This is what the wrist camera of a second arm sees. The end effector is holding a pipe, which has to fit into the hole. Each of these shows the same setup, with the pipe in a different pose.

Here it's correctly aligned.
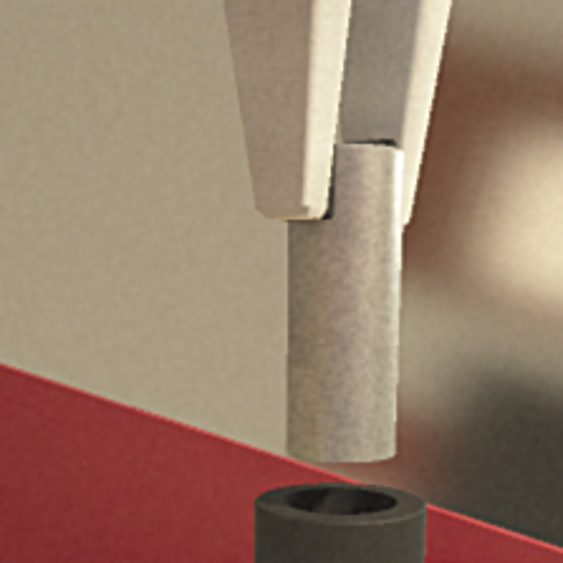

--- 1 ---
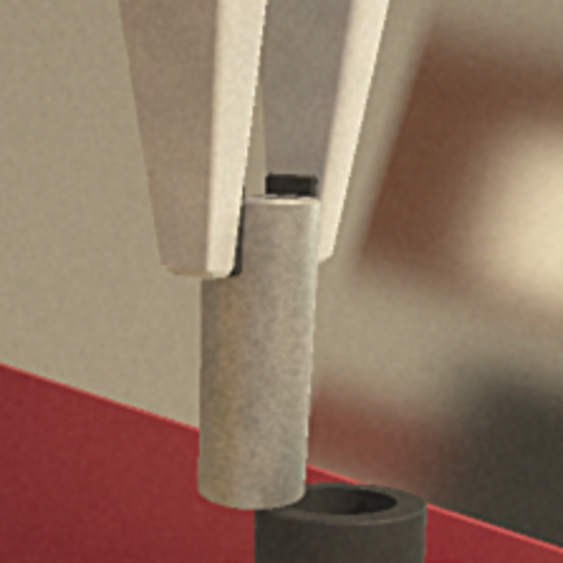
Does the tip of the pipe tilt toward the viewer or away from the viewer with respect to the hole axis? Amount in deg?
away, 8°
